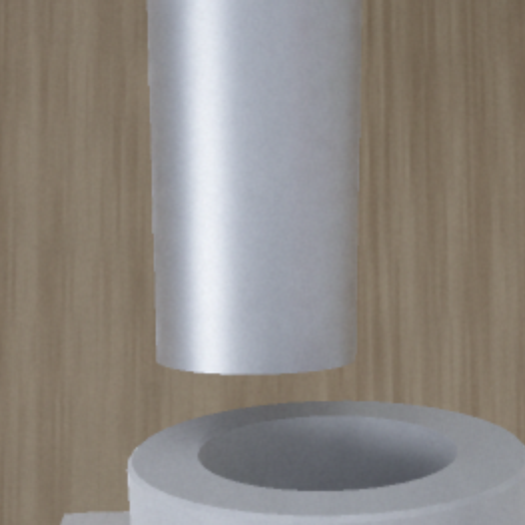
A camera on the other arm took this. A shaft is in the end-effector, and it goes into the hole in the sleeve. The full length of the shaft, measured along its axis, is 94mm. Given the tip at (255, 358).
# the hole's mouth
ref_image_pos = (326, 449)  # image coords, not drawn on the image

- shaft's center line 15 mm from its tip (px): (255, 181)
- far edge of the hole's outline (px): (322, 416)
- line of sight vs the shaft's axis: 82°
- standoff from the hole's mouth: 5.1 mm
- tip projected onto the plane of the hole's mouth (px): (257, 414)
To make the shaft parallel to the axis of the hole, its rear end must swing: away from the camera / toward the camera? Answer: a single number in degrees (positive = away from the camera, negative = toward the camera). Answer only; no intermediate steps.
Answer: -4
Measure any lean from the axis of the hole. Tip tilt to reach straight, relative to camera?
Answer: 4° away from the camera.
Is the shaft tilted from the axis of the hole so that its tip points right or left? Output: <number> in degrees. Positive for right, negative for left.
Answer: -1
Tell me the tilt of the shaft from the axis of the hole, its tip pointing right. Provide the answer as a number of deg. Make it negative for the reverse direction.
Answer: -1
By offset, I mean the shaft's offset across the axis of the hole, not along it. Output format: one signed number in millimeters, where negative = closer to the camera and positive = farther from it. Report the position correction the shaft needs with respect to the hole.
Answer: -11.4
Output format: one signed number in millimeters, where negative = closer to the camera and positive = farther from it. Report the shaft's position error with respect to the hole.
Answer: 11.4
